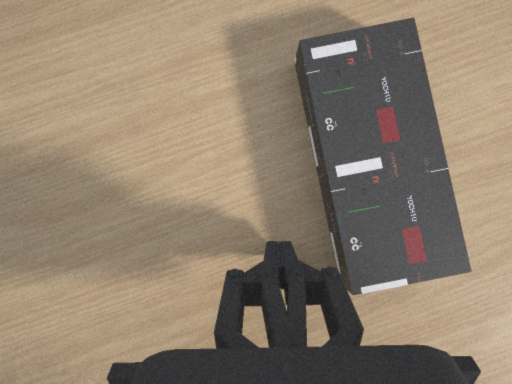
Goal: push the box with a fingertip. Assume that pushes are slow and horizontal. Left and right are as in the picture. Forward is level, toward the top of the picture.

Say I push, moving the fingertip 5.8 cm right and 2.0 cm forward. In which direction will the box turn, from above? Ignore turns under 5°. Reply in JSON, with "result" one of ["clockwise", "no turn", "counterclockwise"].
{"result": "counterclockwise"}

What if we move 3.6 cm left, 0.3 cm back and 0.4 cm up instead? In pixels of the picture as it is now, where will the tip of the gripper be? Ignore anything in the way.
(209, 259)

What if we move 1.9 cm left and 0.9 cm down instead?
(243, 249)
